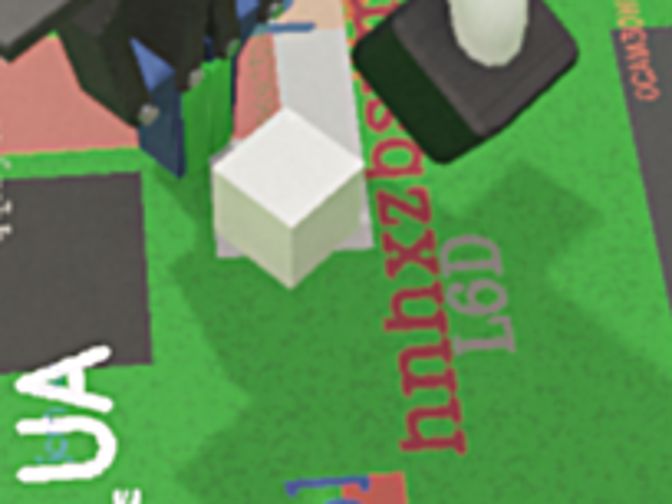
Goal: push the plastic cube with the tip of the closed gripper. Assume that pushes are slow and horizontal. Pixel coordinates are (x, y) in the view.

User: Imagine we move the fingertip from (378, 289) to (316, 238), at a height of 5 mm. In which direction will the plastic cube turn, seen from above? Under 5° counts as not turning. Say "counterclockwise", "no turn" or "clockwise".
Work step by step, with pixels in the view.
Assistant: In the view, it goes mostly left.
The center of mass is at (288, 197). Projected to the push's height, it's at (287, 216).
The push's line passes through the center of mass.
Pushing left, through the center of mass, slides it with almost no turn.
Answer: no turn
